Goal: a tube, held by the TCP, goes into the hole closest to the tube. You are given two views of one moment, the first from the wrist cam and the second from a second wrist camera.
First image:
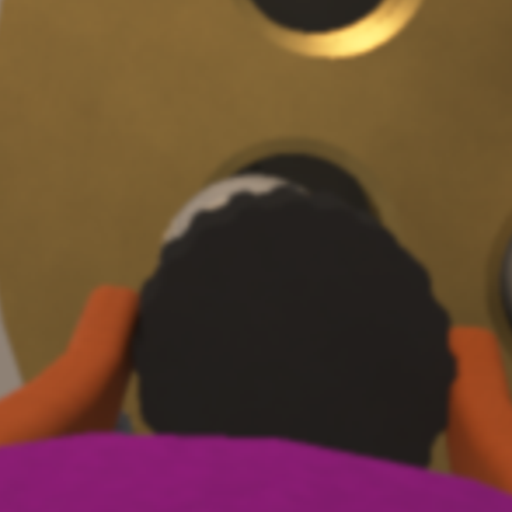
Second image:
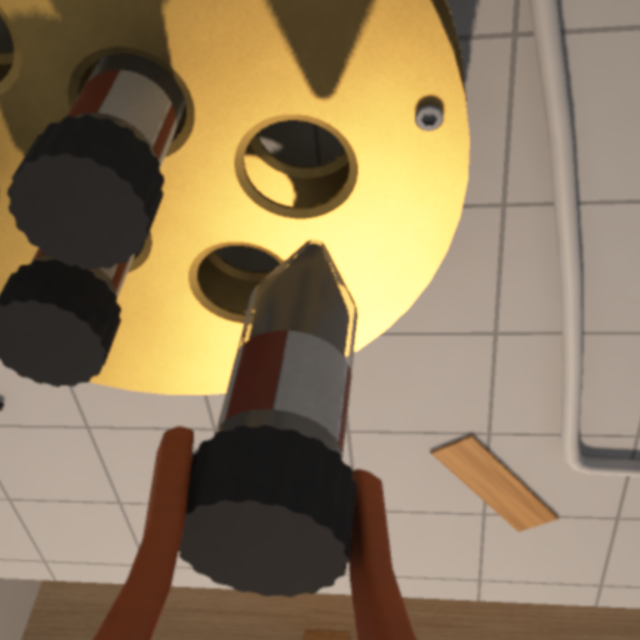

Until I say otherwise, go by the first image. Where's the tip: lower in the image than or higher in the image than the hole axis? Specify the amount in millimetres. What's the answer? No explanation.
3 mm higher
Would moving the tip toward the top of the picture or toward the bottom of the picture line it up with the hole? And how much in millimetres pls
3 mm down
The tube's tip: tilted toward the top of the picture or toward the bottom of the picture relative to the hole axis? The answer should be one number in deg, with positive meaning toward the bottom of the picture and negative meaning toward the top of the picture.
1.0
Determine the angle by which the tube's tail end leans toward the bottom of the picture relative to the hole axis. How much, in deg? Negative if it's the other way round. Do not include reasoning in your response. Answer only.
-1.0
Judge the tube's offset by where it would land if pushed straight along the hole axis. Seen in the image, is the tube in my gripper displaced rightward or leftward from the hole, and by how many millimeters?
Leftward, 7 mm
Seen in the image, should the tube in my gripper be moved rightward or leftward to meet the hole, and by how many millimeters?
Rightward, 7 mm
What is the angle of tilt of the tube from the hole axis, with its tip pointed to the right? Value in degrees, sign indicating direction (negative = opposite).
-1.3
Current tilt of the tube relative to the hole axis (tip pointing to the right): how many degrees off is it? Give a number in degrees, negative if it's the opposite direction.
-1.3
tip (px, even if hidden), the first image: (243, 254)
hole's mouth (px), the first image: (293, 249)
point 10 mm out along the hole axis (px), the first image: (299, 261)
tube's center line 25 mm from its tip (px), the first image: (258, 286)
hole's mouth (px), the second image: (295, 169)
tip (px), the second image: (314, 249)
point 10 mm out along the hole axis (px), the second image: (290, 195)
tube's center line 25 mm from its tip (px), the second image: (298, 336)
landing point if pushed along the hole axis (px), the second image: (323, 186)
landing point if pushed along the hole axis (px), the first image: (237, 228)
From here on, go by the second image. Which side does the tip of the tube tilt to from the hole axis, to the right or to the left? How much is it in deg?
1.4° right
